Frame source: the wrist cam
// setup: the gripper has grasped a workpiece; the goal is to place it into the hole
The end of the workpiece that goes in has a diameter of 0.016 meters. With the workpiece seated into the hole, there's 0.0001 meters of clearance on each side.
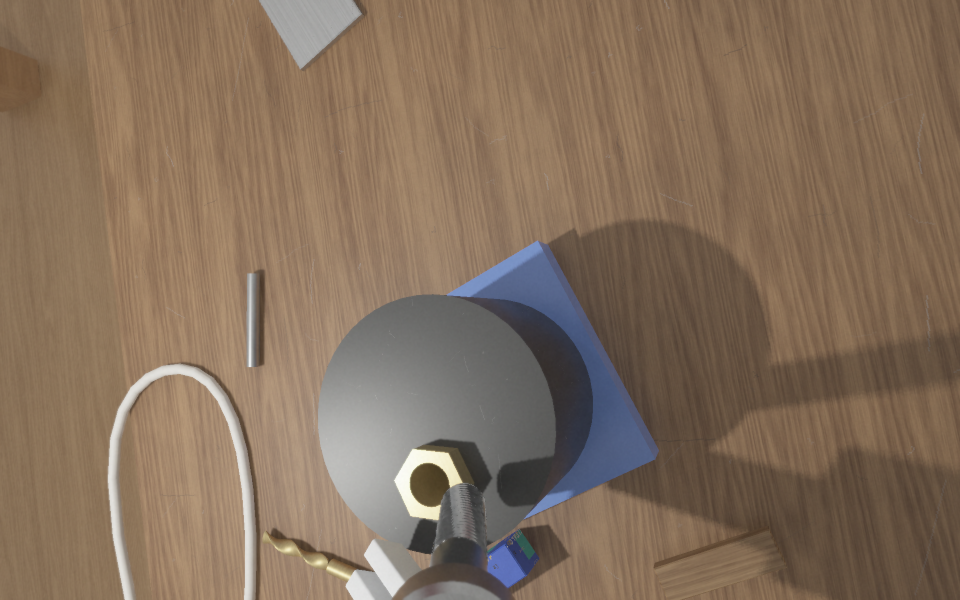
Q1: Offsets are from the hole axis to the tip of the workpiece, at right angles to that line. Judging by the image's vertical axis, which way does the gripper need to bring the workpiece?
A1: Up
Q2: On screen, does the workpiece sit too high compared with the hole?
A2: No
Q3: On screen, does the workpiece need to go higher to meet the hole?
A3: Yes
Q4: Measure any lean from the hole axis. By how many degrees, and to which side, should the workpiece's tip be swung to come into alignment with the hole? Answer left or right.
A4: 19.8 degrees, right
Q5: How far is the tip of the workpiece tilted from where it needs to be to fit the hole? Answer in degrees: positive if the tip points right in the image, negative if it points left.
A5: -19.8°
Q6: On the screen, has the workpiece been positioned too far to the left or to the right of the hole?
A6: It has been positioned too far to the right.
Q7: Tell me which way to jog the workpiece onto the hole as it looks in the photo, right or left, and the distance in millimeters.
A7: Left, 16 millimeters
